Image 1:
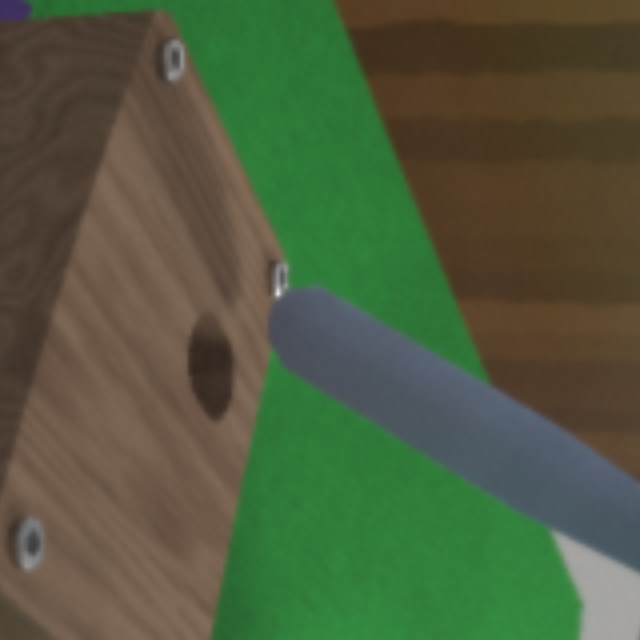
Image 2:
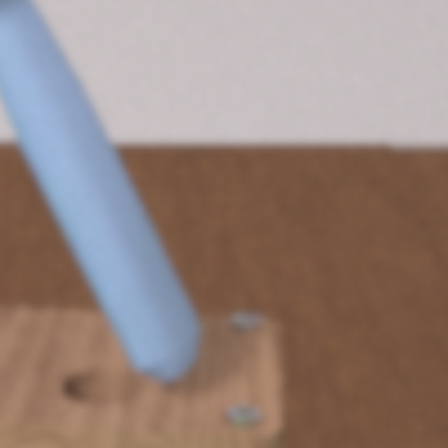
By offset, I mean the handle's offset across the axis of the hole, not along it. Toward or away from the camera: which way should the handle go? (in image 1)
Toward the camera
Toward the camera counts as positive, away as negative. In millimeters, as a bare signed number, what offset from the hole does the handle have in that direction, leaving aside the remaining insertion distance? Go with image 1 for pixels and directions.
-10
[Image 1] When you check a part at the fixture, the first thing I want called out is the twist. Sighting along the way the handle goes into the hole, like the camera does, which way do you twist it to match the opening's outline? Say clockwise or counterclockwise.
counterclockwise
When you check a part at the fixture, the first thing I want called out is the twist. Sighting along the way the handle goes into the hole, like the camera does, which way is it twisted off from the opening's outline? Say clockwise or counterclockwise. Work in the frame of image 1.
clockwise
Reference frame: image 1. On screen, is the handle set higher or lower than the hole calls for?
higher
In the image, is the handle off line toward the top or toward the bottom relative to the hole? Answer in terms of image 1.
Toward the top
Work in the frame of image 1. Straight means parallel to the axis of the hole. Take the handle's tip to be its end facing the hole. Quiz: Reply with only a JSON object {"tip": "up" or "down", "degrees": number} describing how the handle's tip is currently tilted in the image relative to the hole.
{"tip": "up", "degrees": 26}
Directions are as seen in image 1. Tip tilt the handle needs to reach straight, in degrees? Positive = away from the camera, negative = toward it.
-11°
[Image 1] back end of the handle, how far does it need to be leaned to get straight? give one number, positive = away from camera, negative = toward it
+11°
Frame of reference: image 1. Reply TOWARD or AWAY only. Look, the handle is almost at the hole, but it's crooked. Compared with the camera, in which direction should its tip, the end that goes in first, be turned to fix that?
TOWARD
